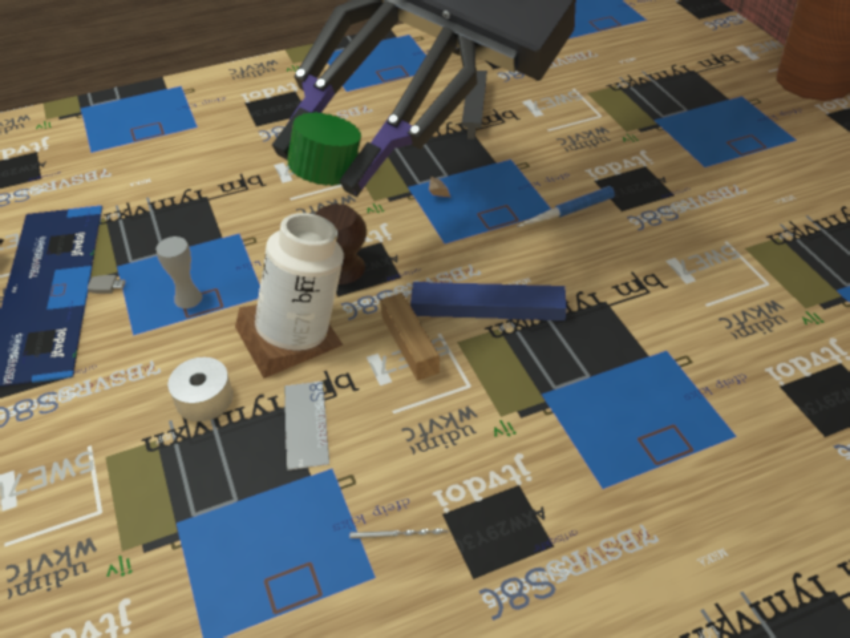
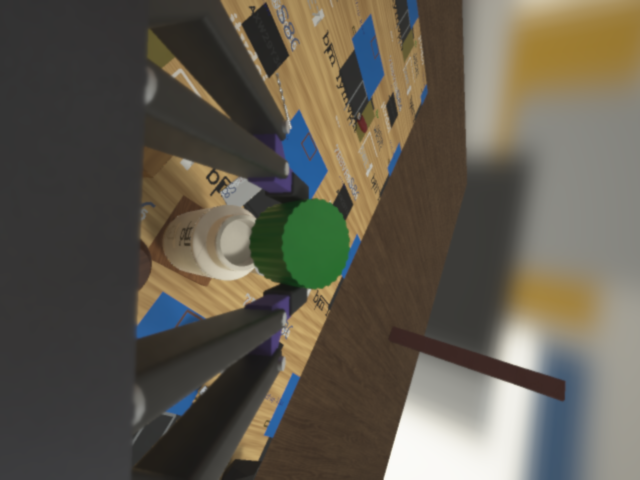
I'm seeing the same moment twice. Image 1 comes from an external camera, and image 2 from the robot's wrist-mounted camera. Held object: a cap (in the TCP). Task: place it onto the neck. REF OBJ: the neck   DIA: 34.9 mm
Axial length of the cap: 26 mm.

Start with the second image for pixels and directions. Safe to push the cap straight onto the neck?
Yes. It's lined up and straight, so guide it straight on.
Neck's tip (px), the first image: [309, 228]
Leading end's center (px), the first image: [320, 168]
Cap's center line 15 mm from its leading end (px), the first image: [324, 145]
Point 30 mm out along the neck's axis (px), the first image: [317, 186]
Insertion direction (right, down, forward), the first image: [-0.24, 0.77, 0.59]
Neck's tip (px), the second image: [243, 242]
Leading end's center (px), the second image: [284, 243]
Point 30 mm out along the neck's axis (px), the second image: [270, 242]
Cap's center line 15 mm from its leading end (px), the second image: [303, 243]
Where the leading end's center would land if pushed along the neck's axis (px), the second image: [243, 242]
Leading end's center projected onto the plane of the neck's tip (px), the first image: [309, 228]
